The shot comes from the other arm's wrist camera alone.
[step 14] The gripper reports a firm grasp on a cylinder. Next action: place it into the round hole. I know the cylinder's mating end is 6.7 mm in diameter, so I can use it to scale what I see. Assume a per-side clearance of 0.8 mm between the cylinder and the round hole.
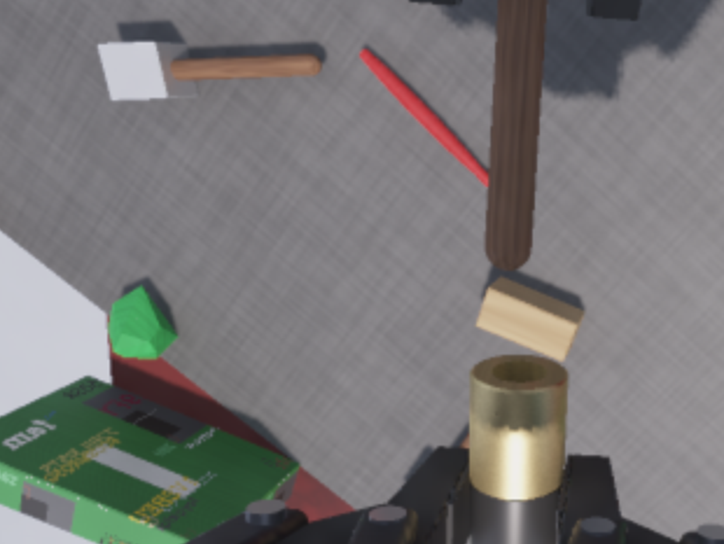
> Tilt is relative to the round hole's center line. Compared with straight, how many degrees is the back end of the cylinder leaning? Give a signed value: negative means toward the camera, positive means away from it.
+15°
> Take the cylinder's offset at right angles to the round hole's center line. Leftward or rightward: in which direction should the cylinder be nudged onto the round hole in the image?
Rightward
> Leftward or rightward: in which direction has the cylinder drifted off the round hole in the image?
Leftward
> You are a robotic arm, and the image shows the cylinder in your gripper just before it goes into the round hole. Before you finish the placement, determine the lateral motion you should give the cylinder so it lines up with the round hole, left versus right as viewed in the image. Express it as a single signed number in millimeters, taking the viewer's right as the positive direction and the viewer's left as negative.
+2.1 mm
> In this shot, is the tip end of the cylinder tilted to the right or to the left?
It's tilted to the left.
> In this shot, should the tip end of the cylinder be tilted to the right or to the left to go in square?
It should be tilted to the right.
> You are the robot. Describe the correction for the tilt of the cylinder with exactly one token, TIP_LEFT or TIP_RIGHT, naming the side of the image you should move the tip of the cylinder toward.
TIP_RIGHT
